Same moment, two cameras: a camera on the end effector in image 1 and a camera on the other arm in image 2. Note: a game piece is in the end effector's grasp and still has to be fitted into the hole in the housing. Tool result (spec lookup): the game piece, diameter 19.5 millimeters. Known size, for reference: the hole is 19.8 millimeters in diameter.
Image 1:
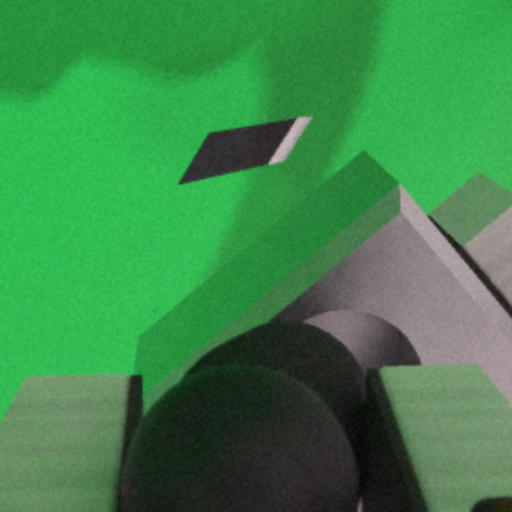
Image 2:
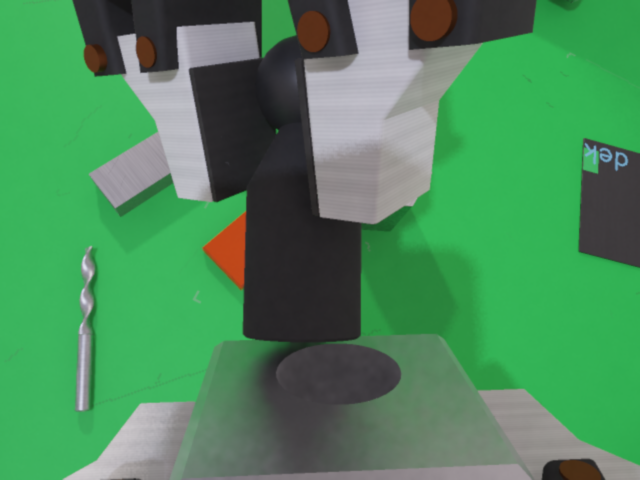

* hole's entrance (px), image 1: (344, 389)
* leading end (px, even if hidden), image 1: (287, 406)
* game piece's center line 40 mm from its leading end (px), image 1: (244, 480)
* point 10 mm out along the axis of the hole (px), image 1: (358, 426)
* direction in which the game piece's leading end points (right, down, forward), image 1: [0.13, 0.20, 0.97]
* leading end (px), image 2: (301, 336)
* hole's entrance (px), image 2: (338, 370)
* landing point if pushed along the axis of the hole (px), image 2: (302, 358)
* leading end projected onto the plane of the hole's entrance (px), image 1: (284, 391)

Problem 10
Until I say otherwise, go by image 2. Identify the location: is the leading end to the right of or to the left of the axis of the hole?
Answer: left

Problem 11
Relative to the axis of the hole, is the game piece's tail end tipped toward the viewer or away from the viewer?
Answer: away

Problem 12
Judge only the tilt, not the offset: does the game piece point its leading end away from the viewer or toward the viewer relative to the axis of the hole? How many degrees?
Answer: toward, 19.7°

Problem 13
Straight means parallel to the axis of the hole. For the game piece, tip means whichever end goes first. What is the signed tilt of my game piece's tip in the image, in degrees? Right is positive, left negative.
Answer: -1.7°

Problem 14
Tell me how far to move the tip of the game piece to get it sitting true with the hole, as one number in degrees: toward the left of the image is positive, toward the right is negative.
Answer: -1.7°

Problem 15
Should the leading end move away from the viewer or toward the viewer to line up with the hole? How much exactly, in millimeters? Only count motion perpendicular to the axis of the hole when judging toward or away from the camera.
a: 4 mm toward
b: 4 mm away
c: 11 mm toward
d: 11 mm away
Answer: a

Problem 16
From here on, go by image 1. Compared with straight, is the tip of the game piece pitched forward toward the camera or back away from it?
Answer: The tip is pitched back away from the camera.

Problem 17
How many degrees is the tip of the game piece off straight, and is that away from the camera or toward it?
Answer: 19.1°, away from the camera
